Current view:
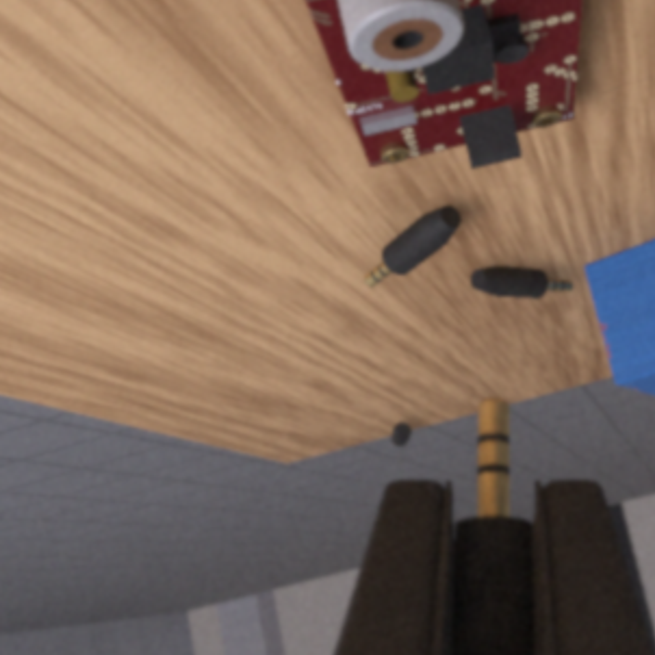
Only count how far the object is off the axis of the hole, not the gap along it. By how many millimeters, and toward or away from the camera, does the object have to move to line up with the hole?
0.9 mm toward the camera.
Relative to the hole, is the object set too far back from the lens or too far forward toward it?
Too far back from the lens, 0.9 mm.
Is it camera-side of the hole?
No.
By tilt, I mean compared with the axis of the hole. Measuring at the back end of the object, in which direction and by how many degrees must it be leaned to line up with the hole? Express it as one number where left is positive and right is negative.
-13°
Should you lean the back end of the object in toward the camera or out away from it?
away
